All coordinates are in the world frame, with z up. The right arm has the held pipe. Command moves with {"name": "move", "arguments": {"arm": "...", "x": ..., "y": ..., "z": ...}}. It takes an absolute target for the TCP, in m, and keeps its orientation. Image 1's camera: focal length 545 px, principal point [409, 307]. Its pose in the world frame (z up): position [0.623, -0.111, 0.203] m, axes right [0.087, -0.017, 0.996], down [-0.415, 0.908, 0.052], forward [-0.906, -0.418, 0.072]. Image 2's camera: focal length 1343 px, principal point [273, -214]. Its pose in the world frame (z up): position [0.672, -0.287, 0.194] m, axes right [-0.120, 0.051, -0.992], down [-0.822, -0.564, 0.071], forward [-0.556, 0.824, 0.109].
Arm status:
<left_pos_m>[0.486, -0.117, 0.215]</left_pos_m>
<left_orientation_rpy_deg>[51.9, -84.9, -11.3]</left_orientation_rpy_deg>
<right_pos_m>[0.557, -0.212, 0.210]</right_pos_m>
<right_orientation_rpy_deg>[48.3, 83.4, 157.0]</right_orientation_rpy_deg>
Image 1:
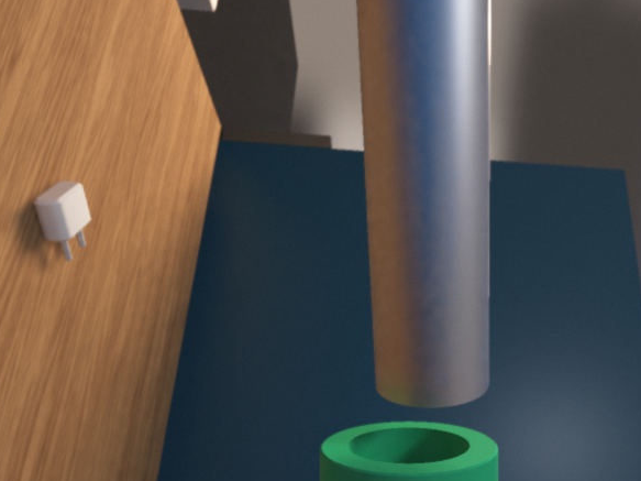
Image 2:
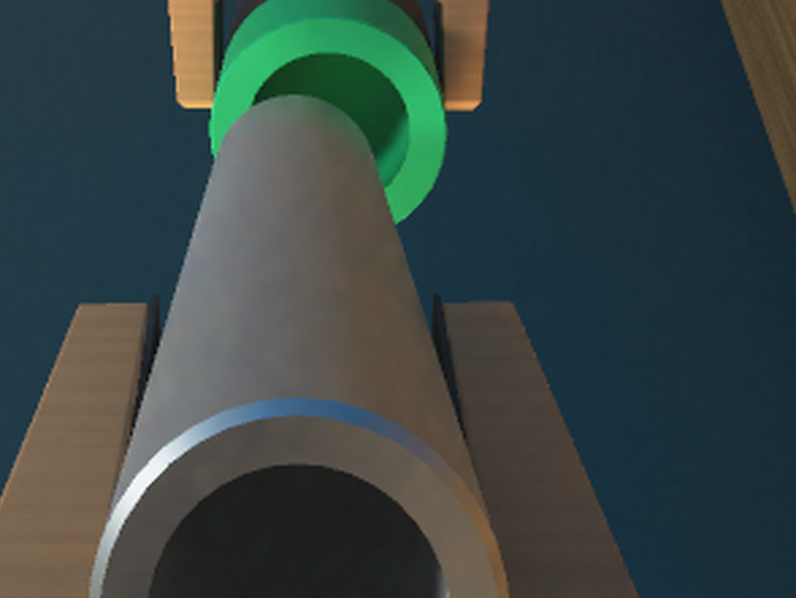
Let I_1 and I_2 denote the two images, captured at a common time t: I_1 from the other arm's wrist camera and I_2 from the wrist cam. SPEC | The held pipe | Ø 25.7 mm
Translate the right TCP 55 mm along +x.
{"name": "move", "arguments": {"arm": "right", "x": 0.612, "y": -0.212, "z": 0.210}}
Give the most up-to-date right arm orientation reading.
[48.3, 83.4, 157.0]
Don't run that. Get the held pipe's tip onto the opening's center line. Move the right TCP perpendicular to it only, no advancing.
{"name": "move", "arguments": {"arm": "right", "x": 0.559, "y": -0.211, "z": 0.205}}
